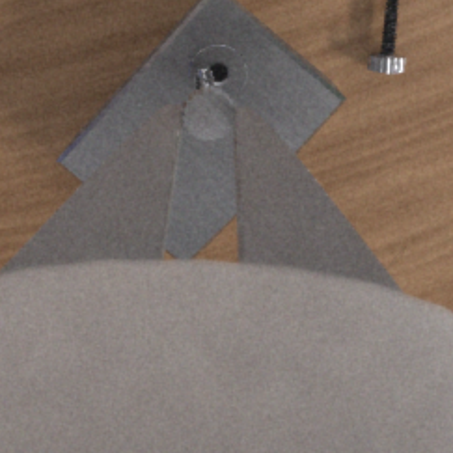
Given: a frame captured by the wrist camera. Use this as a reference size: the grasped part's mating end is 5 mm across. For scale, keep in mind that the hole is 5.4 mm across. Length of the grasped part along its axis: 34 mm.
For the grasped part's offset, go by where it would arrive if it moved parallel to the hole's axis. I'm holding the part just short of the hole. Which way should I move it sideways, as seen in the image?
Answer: Right.
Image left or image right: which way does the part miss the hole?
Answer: Image left
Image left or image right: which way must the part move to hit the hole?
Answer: Image right
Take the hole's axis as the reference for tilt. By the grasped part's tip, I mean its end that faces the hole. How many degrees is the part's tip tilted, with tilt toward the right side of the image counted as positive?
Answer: -2.8°
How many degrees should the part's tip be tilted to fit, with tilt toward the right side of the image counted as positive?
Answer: 2.8°
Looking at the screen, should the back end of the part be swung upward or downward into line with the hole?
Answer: upward
